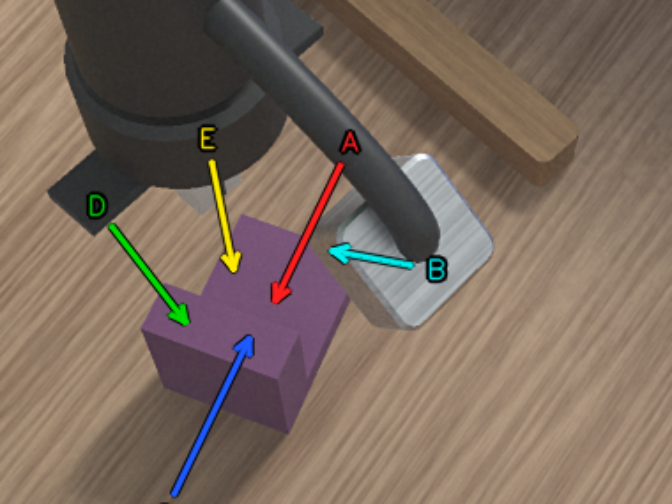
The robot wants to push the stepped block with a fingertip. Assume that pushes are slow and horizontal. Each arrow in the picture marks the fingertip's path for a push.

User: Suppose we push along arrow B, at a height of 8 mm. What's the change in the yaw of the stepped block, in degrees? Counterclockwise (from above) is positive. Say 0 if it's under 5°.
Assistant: 21

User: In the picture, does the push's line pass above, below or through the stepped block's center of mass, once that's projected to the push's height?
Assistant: Above it

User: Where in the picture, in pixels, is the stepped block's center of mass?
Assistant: (246, 337)

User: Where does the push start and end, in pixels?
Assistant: From (410, 265) to (332, 251)
